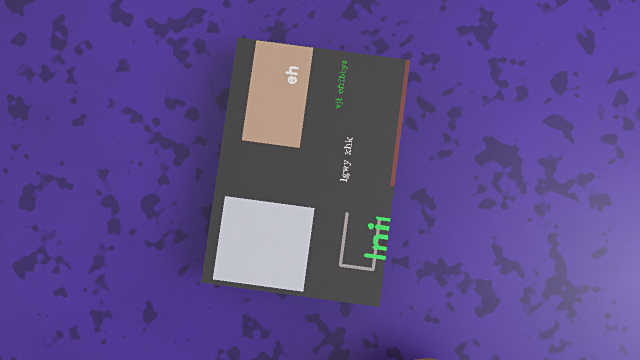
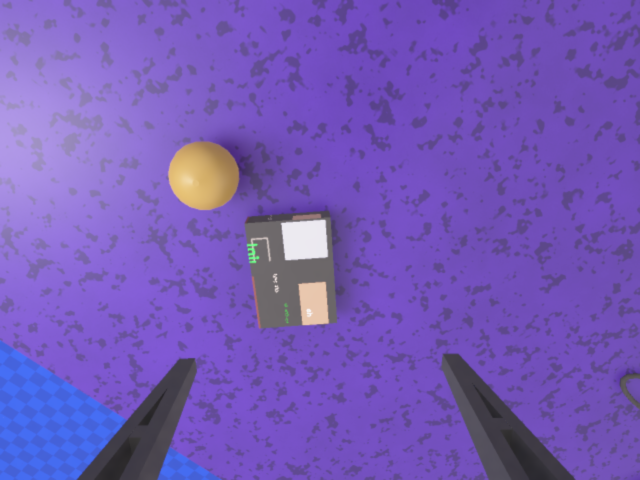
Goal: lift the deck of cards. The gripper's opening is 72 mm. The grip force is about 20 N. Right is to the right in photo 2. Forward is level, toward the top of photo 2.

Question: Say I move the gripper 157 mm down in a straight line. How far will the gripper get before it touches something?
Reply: All the way
